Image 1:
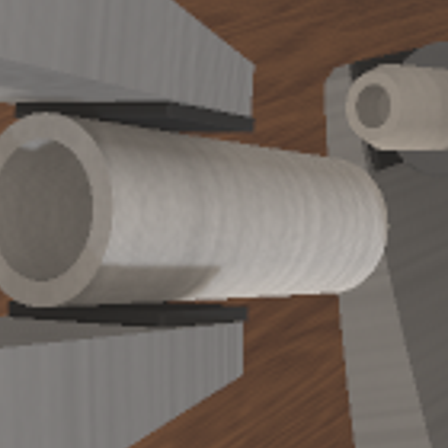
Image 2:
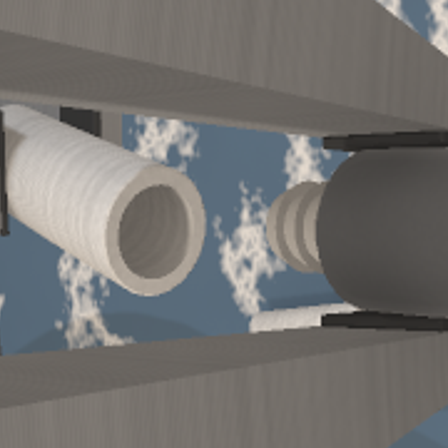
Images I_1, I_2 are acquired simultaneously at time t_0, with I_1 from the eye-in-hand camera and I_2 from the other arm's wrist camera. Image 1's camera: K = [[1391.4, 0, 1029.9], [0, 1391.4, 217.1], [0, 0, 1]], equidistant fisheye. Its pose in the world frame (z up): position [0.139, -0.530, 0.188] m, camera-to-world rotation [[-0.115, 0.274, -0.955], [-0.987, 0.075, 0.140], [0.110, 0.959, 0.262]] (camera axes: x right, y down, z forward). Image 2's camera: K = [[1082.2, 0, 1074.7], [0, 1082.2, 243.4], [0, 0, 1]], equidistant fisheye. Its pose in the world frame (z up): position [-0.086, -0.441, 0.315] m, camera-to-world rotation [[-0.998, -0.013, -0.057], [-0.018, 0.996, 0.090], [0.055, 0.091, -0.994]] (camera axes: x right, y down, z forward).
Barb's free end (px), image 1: (373, 106)
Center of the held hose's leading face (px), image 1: (330, 225)
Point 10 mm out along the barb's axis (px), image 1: (324, 103)
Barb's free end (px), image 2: (291, 226)
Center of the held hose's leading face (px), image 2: (156, 232)
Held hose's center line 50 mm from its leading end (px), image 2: (19, 159)
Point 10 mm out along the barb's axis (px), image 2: (245, 224)
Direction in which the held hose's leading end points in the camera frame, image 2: [0.95, 0.22, -0.21]
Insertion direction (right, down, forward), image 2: [0.98, 0.03, -0.18]
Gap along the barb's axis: 10.5 mm
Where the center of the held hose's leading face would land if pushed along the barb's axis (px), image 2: (201, 234)
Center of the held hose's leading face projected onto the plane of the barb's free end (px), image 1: (381, 221)
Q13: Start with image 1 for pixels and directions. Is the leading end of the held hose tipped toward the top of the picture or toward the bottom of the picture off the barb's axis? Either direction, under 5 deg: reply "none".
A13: none
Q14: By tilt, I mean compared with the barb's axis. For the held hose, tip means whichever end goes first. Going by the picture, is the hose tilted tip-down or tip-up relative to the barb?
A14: tip-down
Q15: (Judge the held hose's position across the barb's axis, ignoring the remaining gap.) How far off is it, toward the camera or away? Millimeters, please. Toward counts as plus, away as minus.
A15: +1.2 mm
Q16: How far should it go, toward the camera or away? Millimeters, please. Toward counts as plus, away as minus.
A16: -1.2 mm
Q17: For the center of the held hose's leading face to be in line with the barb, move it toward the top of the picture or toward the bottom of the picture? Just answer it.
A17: Up
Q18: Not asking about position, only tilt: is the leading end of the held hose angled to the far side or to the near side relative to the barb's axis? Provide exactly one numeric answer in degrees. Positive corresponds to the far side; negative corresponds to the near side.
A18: 10.0
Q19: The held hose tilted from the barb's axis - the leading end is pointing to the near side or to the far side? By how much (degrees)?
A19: Far side, 10.0 deg
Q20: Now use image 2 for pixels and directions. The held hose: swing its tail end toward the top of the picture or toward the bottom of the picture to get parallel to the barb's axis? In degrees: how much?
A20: Down, 10.5 deg
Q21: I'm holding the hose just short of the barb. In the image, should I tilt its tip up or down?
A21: Up
